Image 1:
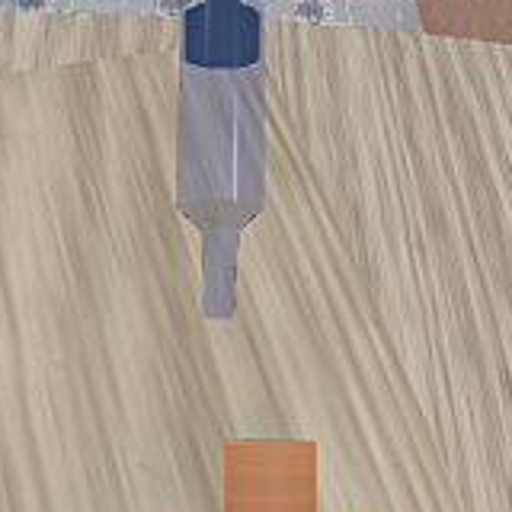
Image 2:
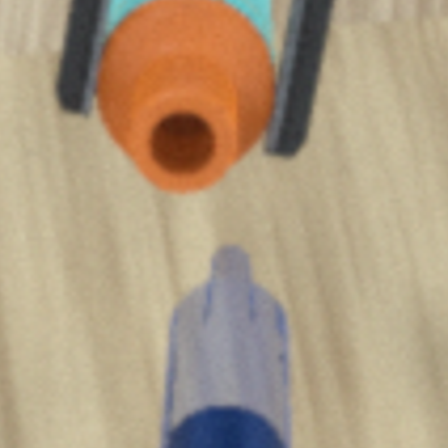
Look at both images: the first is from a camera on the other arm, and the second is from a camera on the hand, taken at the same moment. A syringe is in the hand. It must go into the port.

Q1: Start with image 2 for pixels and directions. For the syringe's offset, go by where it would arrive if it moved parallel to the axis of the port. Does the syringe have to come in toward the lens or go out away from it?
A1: in

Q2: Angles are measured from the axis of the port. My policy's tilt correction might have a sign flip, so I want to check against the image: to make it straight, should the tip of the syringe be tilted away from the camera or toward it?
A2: The tip should be tilted away from the camera.

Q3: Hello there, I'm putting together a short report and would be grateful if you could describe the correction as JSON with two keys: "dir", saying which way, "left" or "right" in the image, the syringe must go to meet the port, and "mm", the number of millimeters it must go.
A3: {"dir": "left", "mm": 5.3}

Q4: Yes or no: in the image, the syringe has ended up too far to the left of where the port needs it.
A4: No

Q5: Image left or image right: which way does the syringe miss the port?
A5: Image right
